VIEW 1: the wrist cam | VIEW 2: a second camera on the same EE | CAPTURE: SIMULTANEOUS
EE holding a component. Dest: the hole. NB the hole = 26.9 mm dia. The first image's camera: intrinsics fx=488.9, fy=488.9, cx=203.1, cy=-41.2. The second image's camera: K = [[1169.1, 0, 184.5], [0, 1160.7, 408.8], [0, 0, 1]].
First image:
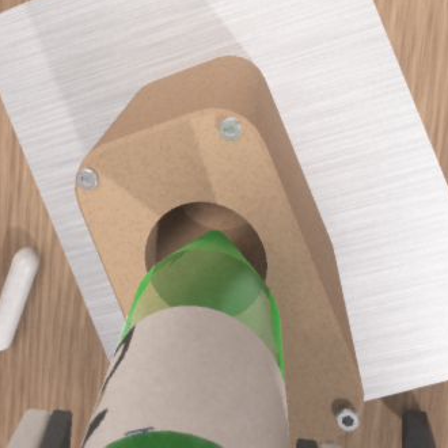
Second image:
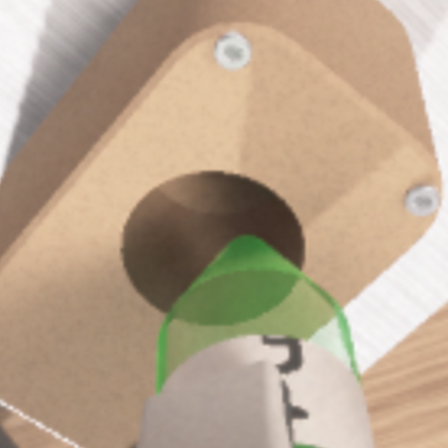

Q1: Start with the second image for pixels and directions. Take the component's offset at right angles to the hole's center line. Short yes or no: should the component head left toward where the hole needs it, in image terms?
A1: Yes
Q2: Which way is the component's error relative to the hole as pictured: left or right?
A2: Right
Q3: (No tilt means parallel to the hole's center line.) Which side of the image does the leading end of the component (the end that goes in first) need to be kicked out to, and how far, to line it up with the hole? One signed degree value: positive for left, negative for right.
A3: -3°
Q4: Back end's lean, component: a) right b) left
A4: a
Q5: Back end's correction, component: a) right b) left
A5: b
